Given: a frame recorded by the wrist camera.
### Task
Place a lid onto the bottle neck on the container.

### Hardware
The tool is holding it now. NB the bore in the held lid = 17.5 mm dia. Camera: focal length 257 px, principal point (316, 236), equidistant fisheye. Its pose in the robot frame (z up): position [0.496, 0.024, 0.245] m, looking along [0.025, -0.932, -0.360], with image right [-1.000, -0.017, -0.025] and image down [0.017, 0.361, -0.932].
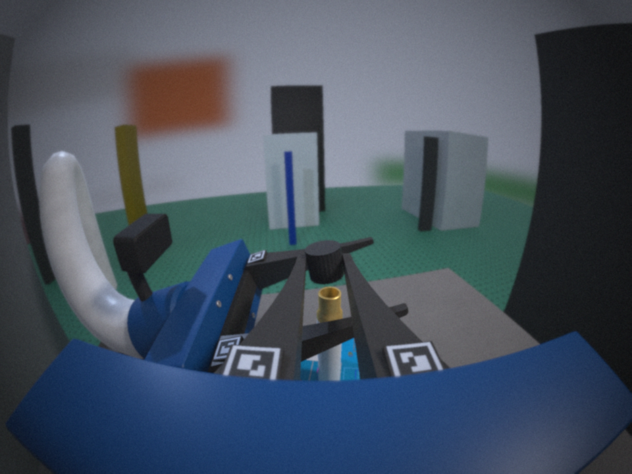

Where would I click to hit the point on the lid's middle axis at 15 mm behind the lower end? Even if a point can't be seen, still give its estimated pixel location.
(323, 255)
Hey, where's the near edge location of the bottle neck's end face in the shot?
(329, 299)
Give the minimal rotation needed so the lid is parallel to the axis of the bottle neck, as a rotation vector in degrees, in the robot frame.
[0, -8, 0]
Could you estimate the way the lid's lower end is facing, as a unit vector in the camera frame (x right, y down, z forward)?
[0.16, 0.92, 0.35]
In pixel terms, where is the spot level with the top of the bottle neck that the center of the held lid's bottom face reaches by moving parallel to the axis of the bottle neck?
(327, 291)
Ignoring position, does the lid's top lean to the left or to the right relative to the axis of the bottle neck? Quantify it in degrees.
8° left
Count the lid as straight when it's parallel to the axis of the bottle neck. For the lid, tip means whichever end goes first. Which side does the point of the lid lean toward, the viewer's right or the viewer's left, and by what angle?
The viewer's right, 8°
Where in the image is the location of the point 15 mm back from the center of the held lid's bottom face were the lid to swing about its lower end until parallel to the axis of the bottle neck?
(326, 254)
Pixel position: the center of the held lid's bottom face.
(327, 275)
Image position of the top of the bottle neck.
(329, 292)
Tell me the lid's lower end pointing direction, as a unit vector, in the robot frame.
[-0.13, 0.00, -0.99]
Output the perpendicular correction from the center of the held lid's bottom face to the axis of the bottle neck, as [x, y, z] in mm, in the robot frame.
[-1.7, 1.1, 0.0]
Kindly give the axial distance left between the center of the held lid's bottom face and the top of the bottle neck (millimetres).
13.3
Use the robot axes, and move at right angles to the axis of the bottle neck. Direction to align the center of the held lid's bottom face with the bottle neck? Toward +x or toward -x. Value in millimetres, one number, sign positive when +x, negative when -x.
-1.7
